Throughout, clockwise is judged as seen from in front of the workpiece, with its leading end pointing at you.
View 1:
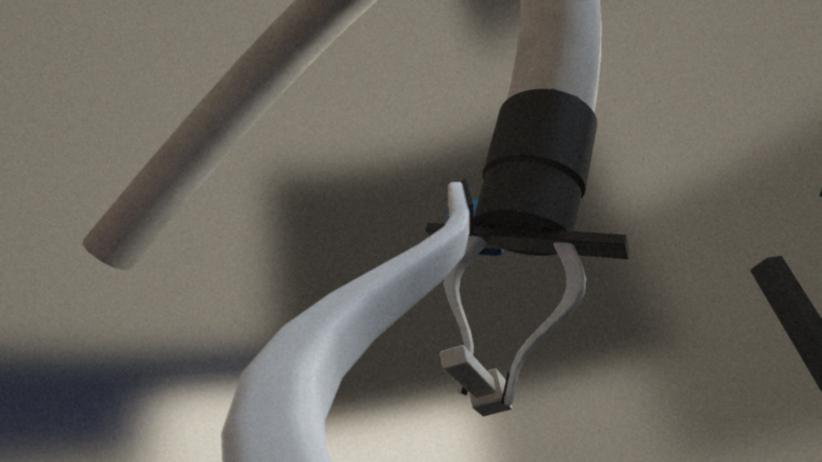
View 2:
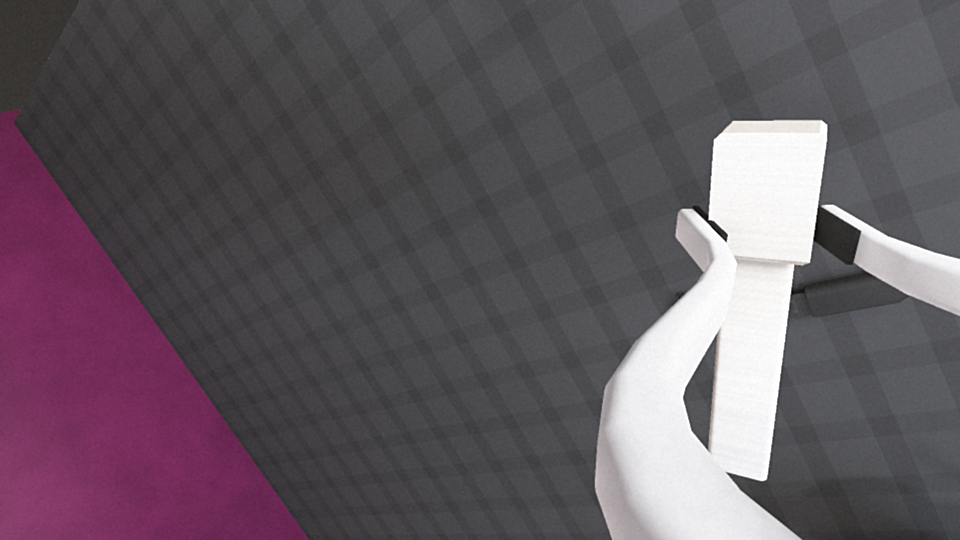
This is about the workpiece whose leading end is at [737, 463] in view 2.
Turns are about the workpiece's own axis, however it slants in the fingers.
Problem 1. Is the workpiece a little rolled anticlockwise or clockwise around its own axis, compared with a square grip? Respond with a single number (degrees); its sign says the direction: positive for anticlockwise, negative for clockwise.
28

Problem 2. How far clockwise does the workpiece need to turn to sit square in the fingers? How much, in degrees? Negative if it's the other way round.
28
